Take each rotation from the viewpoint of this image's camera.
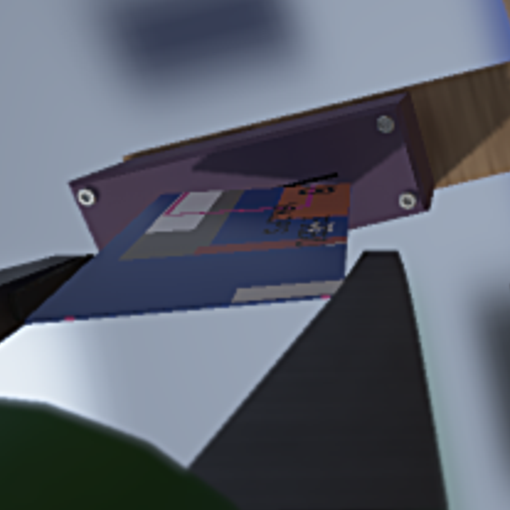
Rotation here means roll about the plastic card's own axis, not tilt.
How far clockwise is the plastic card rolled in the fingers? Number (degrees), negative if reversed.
0

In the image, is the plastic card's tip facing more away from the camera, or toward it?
away
